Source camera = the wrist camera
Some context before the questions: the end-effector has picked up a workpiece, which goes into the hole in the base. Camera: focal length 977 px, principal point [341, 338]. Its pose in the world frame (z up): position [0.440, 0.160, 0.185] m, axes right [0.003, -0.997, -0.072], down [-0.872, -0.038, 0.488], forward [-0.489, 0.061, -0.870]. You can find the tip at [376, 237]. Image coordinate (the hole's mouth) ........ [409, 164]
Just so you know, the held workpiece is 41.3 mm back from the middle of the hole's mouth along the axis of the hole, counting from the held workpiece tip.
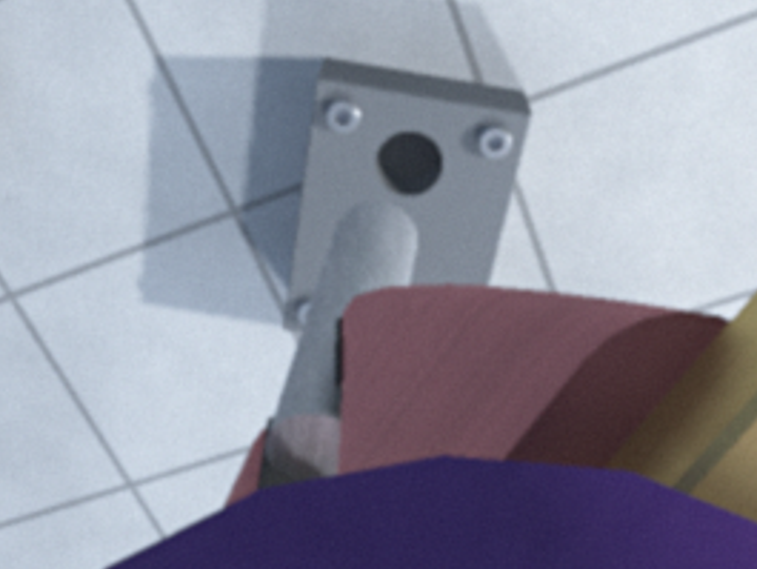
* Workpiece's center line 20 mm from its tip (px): [354, 320]
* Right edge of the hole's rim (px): [443, 166]
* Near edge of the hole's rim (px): [411, 131]
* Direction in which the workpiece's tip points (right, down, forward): [0.17, -0.61, 0.78]
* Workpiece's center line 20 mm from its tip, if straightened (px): [369, 301]
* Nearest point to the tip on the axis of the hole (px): [405, 260]
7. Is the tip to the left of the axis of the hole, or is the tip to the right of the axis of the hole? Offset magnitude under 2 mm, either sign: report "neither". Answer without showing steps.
Left
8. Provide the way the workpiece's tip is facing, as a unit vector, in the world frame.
[0.15, -0.10, -0.98]
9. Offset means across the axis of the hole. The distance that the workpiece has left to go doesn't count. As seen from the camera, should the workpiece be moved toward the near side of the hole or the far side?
far
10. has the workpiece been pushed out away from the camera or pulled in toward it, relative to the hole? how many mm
pulled in toward the camera, 3.3 mm
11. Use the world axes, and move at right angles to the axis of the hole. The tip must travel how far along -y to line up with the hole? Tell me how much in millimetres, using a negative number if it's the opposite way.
4.3
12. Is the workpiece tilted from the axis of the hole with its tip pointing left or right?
Right
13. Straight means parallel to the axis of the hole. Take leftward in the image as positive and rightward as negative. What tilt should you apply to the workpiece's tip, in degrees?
5°
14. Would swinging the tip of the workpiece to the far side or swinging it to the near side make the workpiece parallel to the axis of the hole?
Far side
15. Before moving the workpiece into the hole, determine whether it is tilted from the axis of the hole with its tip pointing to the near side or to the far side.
Near side
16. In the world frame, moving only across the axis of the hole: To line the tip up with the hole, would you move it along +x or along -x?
-x
